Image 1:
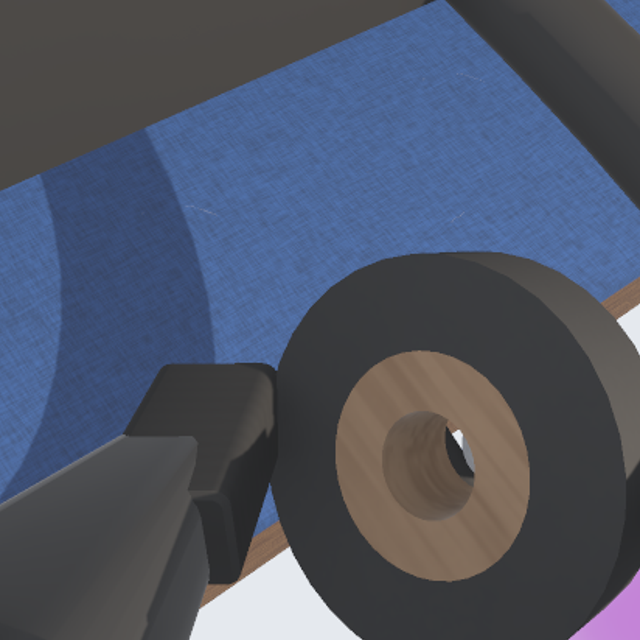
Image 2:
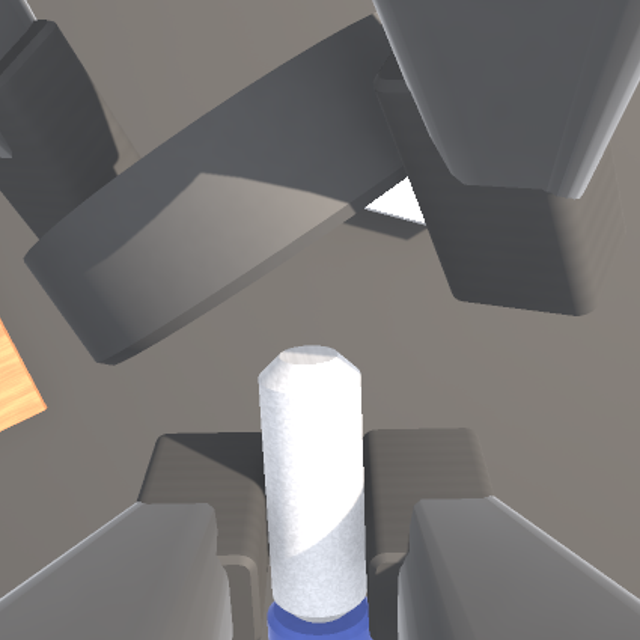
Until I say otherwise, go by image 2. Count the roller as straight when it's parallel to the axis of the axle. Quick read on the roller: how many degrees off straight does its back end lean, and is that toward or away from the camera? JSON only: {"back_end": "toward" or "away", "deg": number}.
{"back_end": "away", "deg": 9}
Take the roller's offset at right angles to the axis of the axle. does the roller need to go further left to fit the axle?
no
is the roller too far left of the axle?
yes
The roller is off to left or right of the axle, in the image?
Left
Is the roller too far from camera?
Yes
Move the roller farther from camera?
No
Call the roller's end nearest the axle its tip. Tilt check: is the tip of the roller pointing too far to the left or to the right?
right
